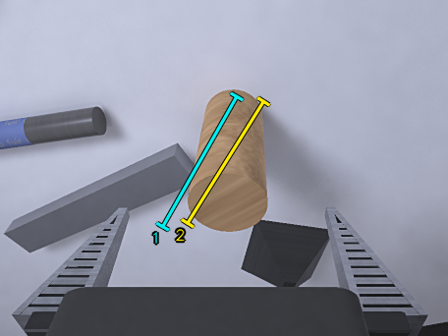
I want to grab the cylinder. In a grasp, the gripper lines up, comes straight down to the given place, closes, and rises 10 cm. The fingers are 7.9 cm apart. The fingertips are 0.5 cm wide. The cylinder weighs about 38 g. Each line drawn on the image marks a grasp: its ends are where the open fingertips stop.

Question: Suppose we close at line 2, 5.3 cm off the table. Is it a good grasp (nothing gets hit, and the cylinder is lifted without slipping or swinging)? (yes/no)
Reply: yes
